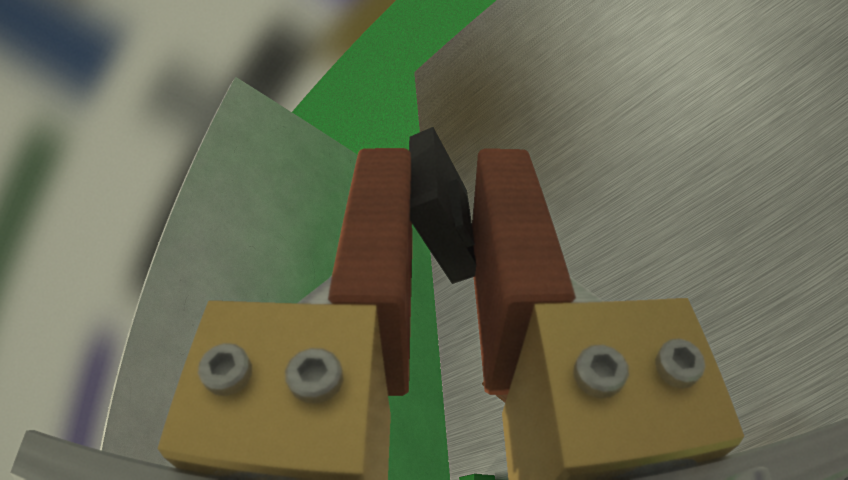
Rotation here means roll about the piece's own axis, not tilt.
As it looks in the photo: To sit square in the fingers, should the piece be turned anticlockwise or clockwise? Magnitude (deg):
clockwise, 26 degrees
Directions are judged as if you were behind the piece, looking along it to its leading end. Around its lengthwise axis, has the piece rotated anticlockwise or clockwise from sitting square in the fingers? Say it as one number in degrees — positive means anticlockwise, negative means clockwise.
+26
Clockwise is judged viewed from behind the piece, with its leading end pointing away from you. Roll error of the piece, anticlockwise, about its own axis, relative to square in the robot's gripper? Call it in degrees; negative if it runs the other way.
+26
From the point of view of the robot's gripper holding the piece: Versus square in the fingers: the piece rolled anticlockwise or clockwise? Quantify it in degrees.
anticlockwise, 26 degrees
